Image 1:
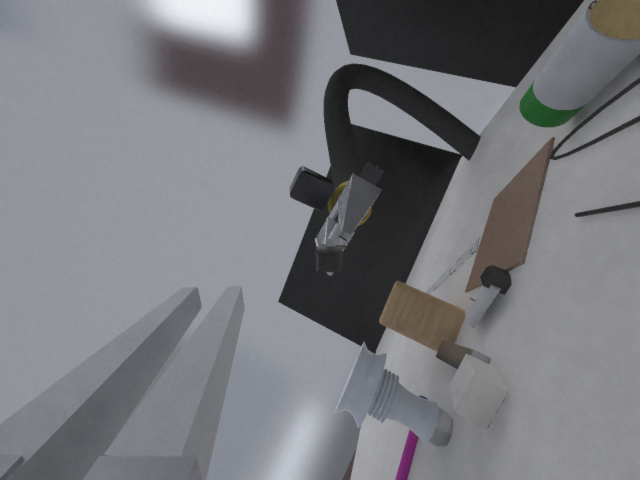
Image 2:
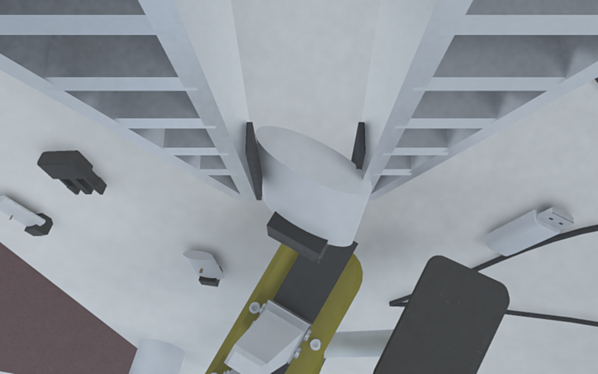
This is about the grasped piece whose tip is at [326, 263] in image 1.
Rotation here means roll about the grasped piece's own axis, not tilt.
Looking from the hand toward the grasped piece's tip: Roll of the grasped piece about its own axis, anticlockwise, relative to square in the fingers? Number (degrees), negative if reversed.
-29.6

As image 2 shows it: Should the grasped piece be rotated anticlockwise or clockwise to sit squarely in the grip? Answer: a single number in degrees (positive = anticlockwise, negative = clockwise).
29.6

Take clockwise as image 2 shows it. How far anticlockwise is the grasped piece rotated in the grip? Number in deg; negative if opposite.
-29.6

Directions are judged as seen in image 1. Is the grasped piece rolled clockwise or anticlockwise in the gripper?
anticlockwise
